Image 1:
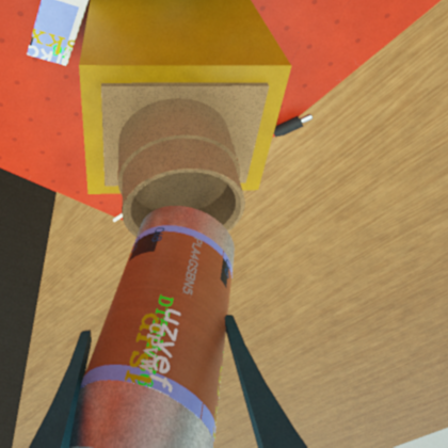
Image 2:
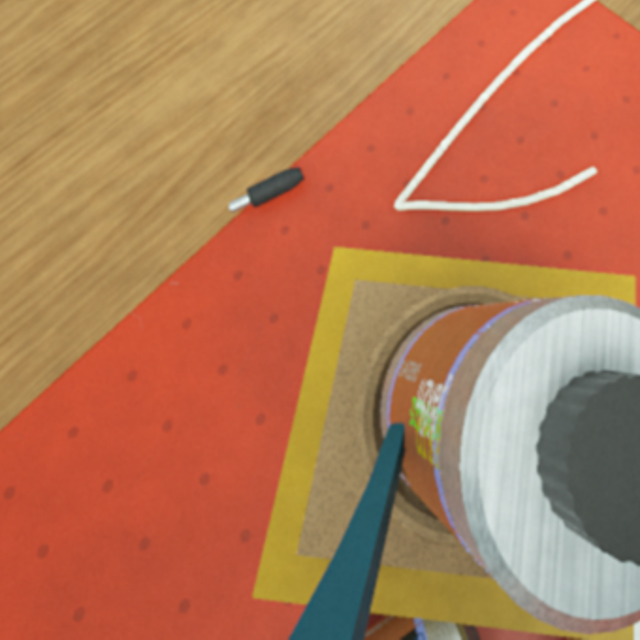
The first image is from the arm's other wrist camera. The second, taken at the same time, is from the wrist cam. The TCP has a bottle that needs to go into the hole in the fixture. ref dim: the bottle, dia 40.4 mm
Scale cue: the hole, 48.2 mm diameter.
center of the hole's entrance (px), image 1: (184, 212)
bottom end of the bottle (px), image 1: (186, 238)
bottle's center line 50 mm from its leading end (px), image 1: (156, 364)
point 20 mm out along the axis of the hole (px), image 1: (189, 253)
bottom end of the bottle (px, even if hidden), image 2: (464, 400)
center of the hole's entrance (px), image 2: (466, 404)
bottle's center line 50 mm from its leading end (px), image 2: (530, 424)
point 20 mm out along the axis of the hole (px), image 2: (460, 398)
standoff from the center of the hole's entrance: 13.2 mm
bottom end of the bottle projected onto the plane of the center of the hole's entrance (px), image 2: (468, 404)
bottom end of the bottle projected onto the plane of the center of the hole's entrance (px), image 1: (183, 212)
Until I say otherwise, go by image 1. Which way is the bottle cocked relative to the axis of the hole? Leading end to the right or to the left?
right
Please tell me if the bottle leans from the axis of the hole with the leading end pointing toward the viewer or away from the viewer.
away
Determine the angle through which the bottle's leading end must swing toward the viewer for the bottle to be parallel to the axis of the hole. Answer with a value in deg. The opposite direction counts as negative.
10
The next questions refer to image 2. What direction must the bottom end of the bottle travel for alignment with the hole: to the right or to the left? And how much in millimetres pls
left, 0.4 mm
